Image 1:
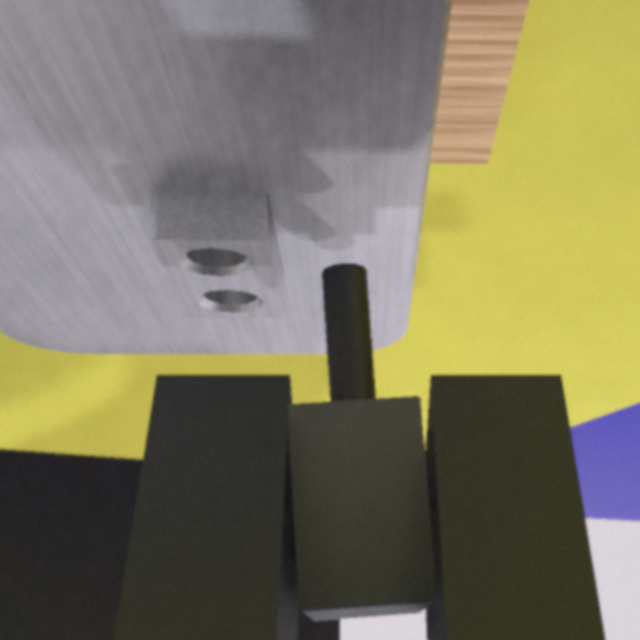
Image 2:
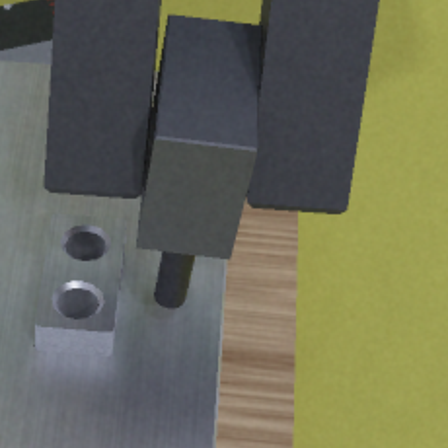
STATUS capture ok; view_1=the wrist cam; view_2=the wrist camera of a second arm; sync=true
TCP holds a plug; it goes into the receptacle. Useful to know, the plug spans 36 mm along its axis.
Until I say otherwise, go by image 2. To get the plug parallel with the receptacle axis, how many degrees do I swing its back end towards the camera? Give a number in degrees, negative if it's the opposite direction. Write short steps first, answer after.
If it were straight, the plug would be seen about 44° from end-on
It's seen about 44° from end-on
Its back end leans 44 - 44 = 0°
=> 0
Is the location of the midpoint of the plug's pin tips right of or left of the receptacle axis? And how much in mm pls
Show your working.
Leading end at [172, 267], receptacle at [81, 271]
Gap along the axis ≈ 1.3 mm
Pushed straight in, it lands at [171, 273]
Its miss has a component of 90.0 px right
Scale that way ≈ 6.62 px/mm
Offset = 90.0 / 6.62 = 13.6 mm
=> Right, 13.6 mm
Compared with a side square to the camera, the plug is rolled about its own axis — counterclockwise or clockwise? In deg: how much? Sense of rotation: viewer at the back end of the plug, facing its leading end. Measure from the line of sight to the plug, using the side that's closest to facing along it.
Counterclockwise, 5 degrees
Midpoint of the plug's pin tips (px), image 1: [345, 291]
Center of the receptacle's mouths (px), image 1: [223, 283]
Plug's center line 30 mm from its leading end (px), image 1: [364, 560]
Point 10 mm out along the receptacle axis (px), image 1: [222, 370]
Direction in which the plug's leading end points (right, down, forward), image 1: [-0.08, -0.99, 0.13]
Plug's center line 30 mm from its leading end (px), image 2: [204, 112]
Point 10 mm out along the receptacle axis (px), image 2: [83, 223]
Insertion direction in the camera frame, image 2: [0.03, 0.58, 0.81]
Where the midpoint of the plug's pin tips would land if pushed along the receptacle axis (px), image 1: [345, 280]
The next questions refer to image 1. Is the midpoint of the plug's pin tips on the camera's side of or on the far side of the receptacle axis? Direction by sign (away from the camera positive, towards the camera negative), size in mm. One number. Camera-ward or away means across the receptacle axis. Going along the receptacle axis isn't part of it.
-2.1
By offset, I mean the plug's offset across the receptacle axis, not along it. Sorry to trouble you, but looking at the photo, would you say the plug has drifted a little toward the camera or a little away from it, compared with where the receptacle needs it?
toward
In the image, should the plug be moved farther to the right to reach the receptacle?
No
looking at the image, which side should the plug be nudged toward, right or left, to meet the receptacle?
left
